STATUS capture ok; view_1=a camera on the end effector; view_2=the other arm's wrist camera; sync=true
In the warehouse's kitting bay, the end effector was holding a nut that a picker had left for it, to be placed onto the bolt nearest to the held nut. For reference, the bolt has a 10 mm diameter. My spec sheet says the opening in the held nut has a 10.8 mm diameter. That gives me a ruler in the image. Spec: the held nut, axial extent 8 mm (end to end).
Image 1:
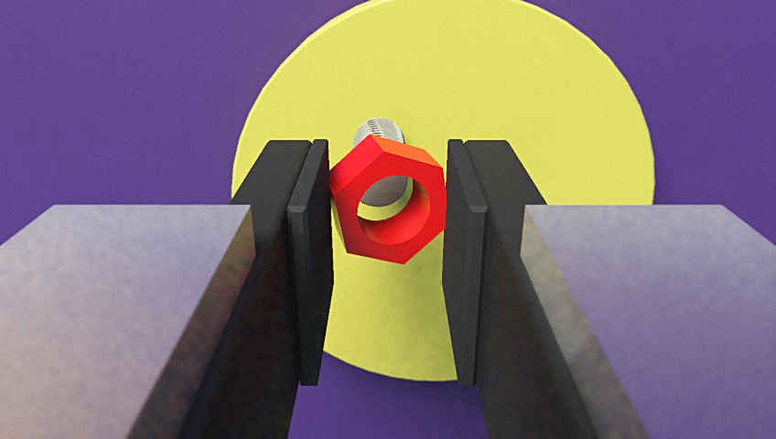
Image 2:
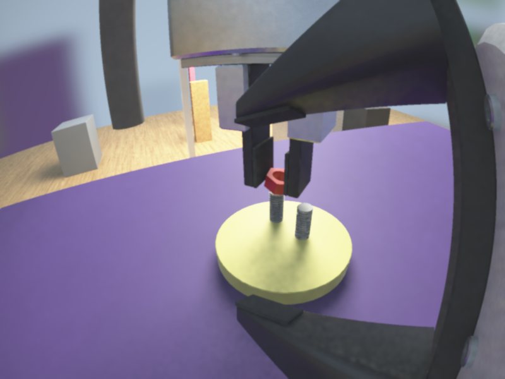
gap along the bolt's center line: 3.8 mm
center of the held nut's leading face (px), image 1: [379, 188]
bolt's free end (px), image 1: [377, 180]
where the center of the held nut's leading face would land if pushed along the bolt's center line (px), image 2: [277, 191]
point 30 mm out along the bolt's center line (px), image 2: [277, 147]
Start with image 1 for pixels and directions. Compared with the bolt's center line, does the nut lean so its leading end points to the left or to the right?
left
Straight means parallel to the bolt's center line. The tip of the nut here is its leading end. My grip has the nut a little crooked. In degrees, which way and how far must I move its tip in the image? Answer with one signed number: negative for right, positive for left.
-15°
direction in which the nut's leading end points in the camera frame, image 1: [-0.26, -0.42, 0.87]
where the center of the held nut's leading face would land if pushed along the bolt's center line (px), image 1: [379, 180]
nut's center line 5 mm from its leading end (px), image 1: [388, 201]
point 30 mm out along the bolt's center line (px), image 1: [373, 270]
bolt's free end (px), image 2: [277, 191]
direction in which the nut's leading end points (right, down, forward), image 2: [-0.19, 0.77, 0.62]
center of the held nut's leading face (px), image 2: [277, 186]
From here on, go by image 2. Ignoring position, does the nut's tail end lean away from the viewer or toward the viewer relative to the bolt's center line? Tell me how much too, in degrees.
toward, 8 deg
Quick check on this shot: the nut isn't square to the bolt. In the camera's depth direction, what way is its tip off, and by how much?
Away from the camera, 8°
